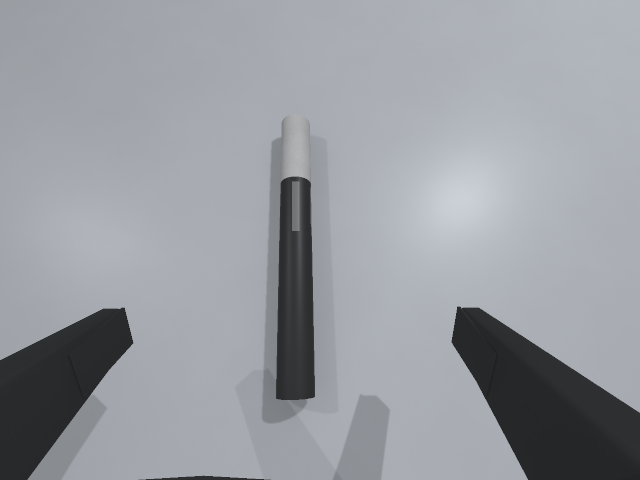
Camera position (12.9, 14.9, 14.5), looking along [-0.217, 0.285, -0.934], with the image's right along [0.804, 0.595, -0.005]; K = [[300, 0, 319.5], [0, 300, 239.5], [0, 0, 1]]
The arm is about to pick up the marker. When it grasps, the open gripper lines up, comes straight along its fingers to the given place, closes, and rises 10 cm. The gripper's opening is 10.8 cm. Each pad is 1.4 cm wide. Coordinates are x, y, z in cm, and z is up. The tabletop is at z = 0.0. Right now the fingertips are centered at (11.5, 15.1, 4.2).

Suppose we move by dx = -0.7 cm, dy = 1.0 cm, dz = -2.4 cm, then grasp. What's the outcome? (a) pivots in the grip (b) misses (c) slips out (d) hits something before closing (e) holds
c

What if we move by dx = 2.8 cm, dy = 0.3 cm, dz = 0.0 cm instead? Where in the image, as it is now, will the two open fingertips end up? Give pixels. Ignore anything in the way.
(195, 373) and (539, 373)

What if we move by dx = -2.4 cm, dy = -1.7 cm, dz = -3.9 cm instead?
(117, 332) and (354, 331)

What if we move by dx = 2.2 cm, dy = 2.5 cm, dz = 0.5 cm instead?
(224, 302) and (558, 301)
